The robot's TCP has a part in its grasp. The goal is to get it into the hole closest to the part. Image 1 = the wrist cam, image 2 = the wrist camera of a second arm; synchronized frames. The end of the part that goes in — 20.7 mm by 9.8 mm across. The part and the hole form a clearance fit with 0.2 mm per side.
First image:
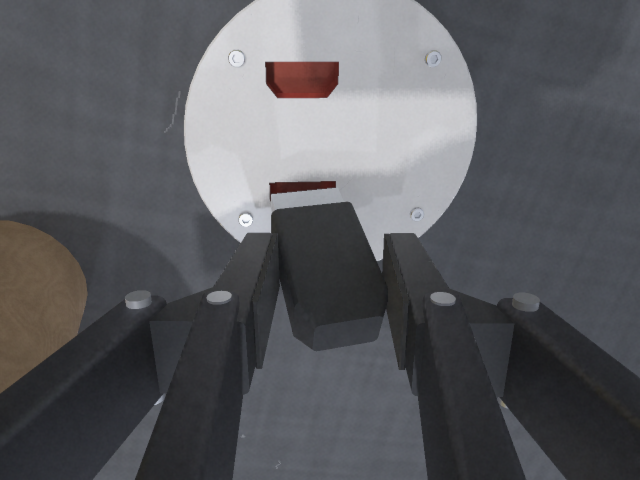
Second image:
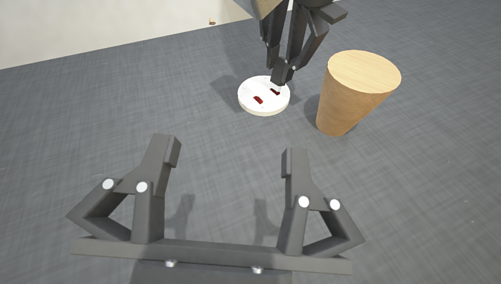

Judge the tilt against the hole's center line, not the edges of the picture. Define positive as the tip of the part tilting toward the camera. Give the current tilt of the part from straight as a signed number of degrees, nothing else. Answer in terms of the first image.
21
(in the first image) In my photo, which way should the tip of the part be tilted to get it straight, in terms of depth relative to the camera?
Away from the camera
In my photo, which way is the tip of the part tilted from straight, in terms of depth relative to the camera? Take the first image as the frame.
Toward the camera
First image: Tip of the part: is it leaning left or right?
Left.
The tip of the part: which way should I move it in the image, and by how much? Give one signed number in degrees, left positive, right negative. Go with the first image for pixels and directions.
-5°
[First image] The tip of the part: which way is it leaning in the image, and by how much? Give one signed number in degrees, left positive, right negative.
5°
